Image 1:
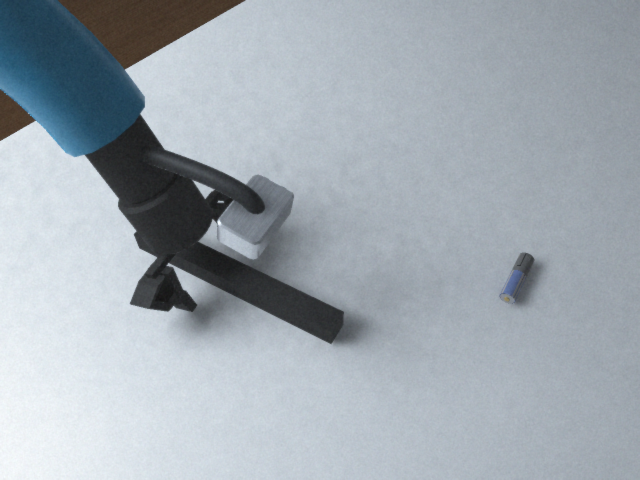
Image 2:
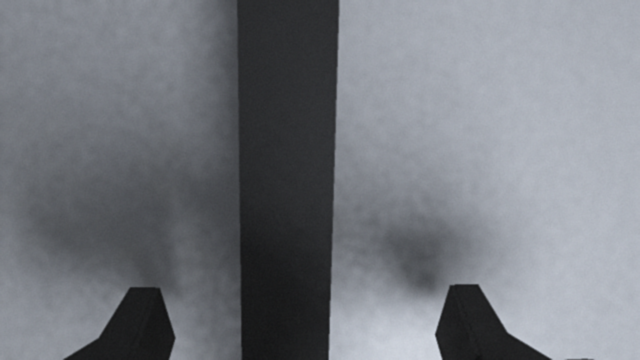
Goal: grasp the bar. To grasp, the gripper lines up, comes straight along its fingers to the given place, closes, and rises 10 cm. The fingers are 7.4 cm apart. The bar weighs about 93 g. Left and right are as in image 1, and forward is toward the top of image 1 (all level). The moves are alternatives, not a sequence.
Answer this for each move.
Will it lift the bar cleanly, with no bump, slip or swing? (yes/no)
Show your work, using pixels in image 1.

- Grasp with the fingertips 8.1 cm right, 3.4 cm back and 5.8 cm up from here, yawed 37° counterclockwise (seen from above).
Open fingertips: [293, 231] and [305, 307]
Their height above the table: 7.1 cm
Way in: clear.
Between the pads: nothing. They close 4.8 cm short of it.
Answer: no

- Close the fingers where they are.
Open fingertips: [189, 303] and [235, 242]
Their height above the table: 1.3 cm
Way in: clear.
The fingers overlap it by 1.5 cm from their tips.
Width at the pads: 2.2 cm
Once gripped, the pads press on it head-on.
Weight: about 93 g
Center of mass: [235, 278]
The pads can hold that.
Answer: yes

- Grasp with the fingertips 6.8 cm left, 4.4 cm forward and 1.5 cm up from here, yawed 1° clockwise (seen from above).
Open fingertips: [115, 252] and [165, 196]
Their height above the table: 2.8 cm
Way in: clear.
Between the pads: nothing. They close 0.4 cm short of it.
Answer: no
